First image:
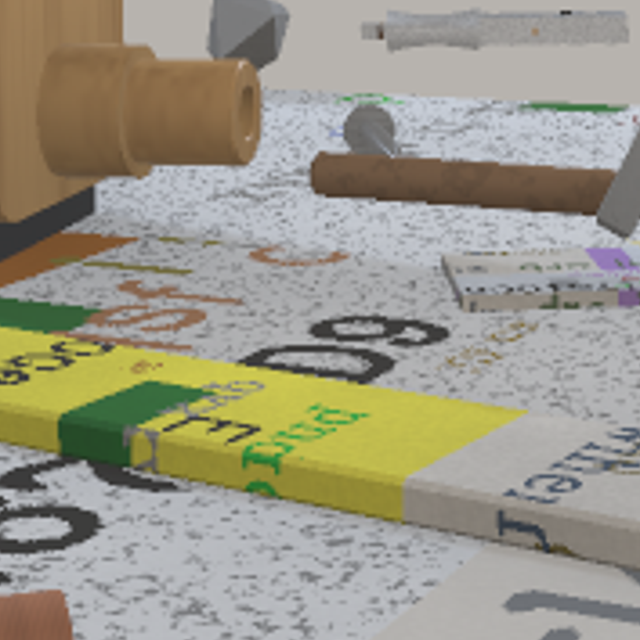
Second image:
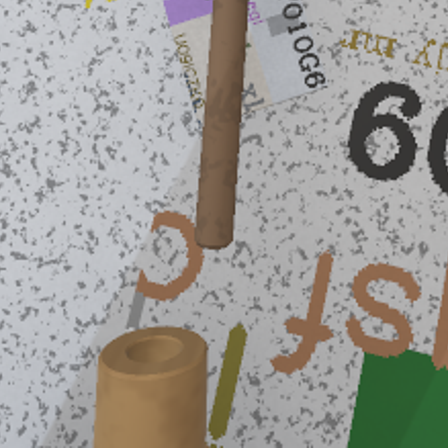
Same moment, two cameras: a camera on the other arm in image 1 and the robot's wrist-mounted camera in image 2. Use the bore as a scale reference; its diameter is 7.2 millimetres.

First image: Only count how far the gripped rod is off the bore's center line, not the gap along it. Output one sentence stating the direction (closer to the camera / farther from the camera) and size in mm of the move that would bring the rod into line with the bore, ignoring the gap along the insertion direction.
Move it 5.6 mm farther from the camera.
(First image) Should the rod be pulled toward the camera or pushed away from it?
pushed
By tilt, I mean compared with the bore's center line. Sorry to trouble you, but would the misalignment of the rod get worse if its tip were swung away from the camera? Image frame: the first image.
Yes
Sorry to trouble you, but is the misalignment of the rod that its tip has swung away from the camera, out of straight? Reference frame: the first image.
Yes
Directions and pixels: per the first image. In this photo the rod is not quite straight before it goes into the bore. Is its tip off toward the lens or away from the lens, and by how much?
Away from the lens, 3°
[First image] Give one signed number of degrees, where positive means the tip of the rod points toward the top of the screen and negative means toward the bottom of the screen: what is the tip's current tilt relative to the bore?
2
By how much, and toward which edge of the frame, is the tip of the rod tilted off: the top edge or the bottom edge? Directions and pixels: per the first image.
2° toward the top edge
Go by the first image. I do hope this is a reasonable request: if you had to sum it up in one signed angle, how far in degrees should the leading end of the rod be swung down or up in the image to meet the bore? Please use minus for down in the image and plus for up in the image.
-2°
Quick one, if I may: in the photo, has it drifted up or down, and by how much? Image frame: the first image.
Down, 7.9 mm
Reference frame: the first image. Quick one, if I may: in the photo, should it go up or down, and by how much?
Up, 7.9 mm
